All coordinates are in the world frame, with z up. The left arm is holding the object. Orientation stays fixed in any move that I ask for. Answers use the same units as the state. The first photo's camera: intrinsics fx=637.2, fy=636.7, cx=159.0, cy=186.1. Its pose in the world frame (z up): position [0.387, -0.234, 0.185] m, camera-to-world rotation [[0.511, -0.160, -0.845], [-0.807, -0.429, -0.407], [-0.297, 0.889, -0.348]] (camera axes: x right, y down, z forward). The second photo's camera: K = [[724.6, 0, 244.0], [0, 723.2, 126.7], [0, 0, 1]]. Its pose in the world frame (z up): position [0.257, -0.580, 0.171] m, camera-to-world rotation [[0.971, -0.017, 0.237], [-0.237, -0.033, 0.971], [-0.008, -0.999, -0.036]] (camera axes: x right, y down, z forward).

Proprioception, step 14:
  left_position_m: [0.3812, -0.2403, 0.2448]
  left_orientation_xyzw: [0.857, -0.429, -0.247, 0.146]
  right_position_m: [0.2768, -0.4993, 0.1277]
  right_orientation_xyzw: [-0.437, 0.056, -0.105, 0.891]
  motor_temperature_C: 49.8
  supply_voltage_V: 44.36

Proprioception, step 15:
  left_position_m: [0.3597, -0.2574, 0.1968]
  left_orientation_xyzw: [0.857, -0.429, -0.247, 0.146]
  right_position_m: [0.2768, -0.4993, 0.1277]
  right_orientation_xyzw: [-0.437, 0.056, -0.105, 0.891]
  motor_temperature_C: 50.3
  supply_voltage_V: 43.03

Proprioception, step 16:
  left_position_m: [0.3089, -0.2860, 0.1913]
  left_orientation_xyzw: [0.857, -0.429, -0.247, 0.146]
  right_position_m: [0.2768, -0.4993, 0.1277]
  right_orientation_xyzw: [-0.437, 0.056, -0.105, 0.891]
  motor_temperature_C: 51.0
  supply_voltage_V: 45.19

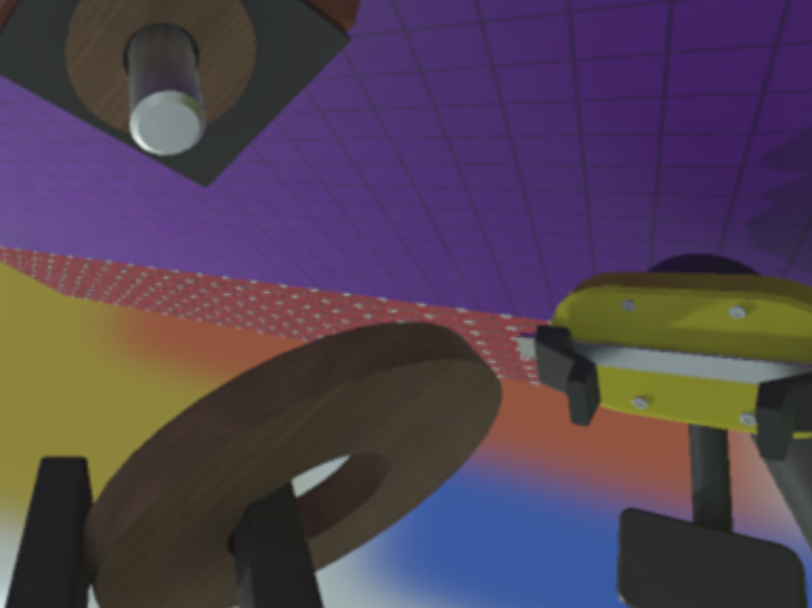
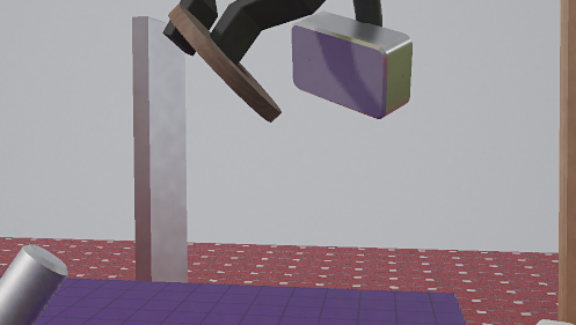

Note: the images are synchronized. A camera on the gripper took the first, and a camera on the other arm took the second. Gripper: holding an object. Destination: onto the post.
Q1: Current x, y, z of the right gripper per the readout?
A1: [0.2768, -0.4993, 0.1277]
